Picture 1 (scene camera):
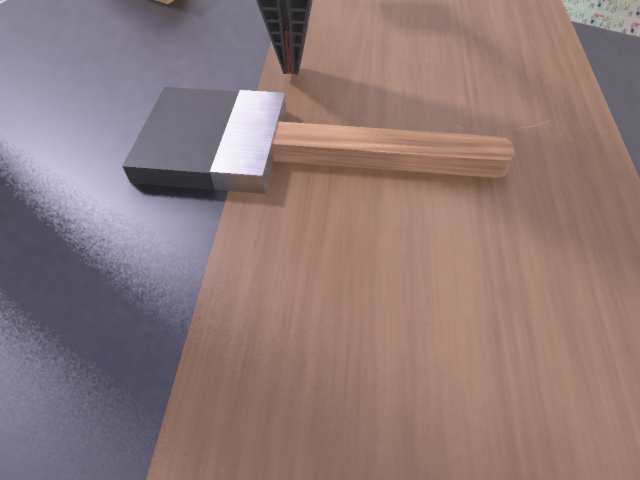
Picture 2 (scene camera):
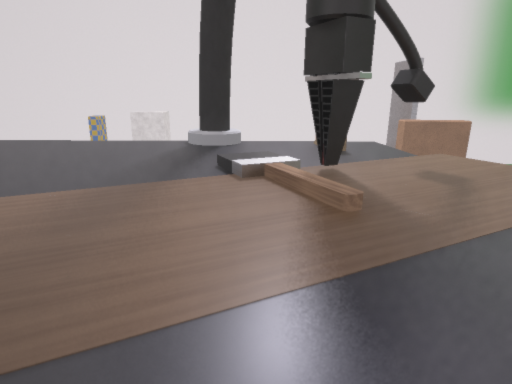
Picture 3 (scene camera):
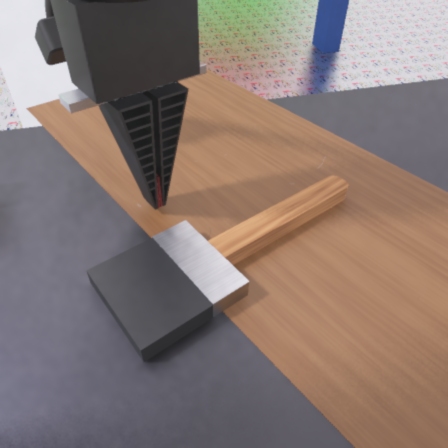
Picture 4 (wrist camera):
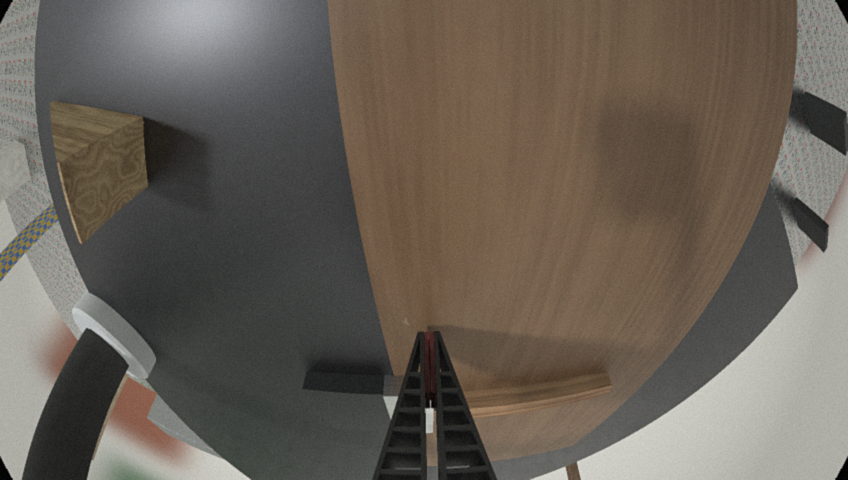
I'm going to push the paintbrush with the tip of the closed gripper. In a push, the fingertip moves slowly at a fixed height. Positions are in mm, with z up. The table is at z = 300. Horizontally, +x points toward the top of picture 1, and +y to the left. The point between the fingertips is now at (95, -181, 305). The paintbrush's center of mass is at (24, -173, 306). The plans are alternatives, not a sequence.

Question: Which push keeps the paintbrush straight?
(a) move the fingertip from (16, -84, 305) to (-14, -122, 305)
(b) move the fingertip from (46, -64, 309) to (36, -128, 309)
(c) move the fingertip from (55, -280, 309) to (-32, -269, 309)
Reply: (b)

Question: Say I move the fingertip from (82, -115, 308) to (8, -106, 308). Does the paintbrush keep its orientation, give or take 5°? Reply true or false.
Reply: false

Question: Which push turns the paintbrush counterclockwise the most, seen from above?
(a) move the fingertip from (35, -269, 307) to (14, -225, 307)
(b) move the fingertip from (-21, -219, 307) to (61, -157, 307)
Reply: (b)

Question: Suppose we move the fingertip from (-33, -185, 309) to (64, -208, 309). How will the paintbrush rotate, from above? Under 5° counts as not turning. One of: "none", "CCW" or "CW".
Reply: CCW

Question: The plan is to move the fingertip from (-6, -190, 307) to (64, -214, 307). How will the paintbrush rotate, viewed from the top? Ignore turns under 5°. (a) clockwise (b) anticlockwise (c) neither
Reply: b

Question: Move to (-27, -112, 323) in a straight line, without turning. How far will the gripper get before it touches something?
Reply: About 33 mm

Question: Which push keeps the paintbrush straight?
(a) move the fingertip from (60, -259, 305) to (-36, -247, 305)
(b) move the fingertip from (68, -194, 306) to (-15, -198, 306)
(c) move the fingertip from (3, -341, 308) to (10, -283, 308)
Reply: (c)

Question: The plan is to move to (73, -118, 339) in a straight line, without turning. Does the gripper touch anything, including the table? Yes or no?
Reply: No
